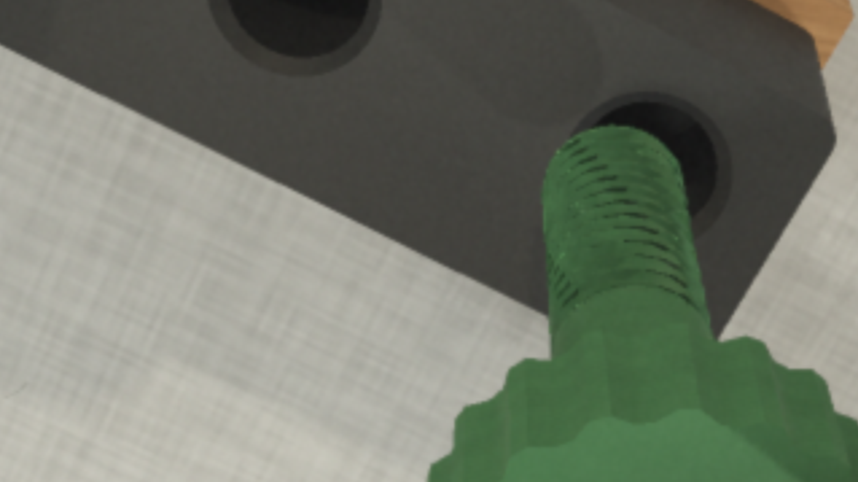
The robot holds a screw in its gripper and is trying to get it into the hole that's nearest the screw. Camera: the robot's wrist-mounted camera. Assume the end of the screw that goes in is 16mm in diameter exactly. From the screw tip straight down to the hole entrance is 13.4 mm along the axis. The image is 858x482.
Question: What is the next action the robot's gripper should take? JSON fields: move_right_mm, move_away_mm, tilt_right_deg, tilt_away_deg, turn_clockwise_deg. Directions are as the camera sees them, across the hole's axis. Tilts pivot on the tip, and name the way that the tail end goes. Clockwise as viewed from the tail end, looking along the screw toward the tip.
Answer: {"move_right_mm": 3.9, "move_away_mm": 3.1, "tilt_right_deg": -7, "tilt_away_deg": -9, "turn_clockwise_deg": 0}
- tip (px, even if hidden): (612, 184)
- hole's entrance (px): (647, 173)
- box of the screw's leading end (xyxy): [547, 127, 675, 239]
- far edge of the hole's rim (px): (639, 238)
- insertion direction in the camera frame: [0.03, -0.35, 0.94]
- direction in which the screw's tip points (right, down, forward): [-0.08, -0.51, 0.86]
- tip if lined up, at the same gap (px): (643, 213)
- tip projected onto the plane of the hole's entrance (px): (617, 145)
